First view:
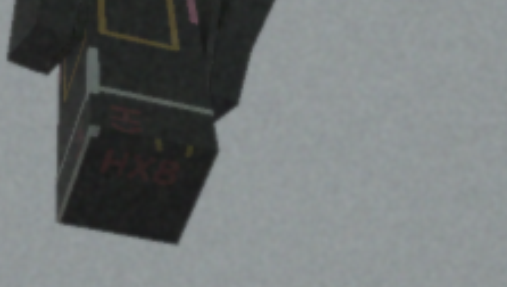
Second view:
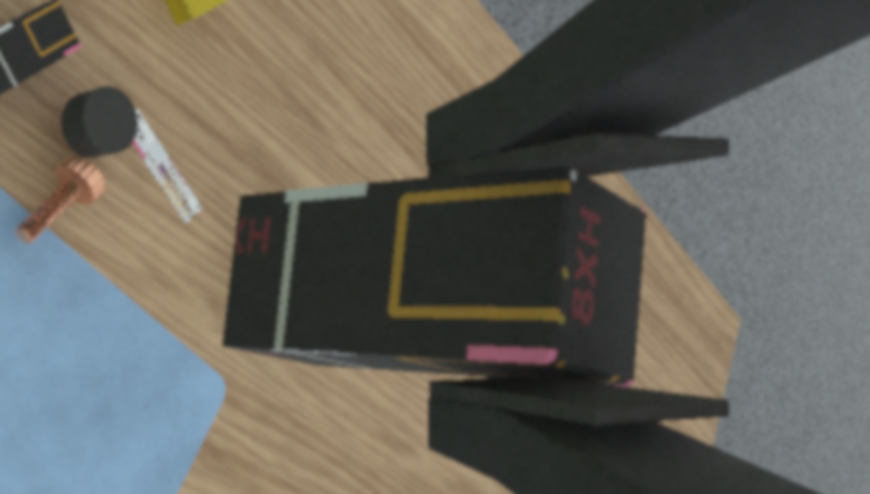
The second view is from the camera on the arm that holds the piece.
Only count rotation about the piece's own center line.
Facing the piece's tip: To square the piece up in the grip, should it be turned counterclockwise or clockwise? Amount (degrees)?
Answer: 11° clockwise
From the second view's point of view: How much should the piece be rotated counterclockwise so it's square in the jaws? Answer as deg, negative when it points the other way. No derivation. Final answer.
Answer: 11
